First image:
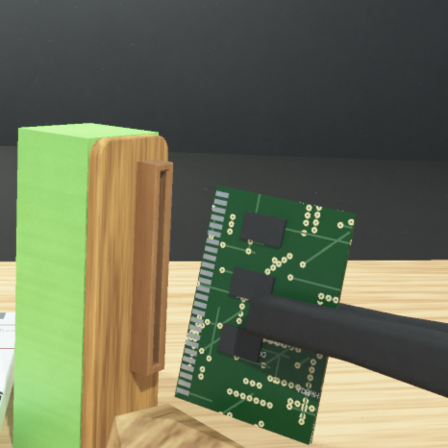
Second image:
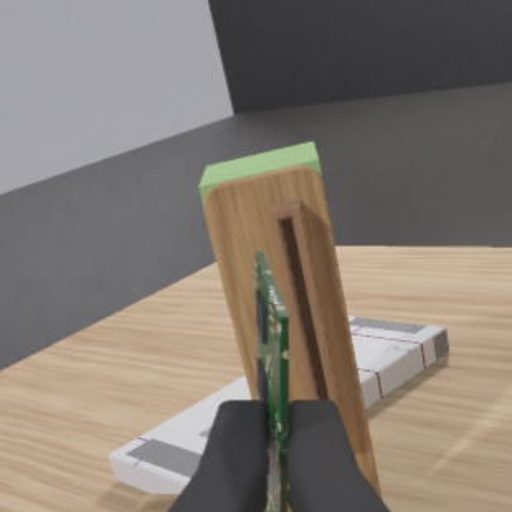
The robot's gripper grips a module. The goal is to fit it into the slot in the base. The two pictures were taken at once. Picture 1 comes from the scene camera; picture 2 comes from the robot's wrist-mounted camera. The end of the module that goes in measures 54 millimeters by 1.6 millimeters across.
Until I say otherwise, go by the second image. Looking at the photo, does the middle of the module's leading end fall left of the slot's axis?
Yes
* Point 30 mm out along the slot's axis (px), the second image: [316, 385]
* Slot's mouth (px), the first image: [161, 270]
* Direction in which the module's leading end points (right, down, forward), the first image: [-0.86, -0.17, 0.49]
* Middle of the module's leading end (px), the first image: [196, 290]
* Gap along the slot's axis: 21.7 mm
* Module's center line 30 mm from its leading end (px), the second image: [278, 441]
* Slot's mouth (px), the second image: [310, 334]
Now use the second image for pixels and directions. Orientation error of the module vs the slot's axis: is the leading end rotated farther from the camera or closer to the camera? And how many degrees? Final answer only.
Closer, 2°
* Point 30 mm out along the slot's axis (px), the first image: [249, 293]
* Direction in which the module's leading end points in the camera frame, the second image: [-0.12, -0.48, 0.87]
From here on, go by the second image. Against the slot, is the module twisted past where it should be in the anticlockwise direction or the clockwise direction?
clockwise
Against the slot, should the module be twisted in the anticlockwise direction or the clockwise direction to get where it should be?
anticlockwise
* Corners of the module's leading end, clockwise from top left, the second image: [254, 254], [262, 254], [265, 478], [258, 479]
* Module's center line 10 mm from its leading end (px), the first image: [231, 300]
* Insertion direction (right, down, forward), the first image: [-0.80, -0.12, 0.59]
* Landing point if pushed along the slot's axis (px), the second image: [261, 339]
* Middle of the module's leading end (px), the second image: [260, 374]
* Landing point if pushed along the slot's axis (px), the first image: [132, 273]
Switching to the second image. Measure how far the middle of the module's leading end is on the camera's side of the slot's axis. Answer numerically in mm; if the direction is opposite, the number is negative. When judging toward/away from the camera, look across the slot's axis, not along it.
-0.6
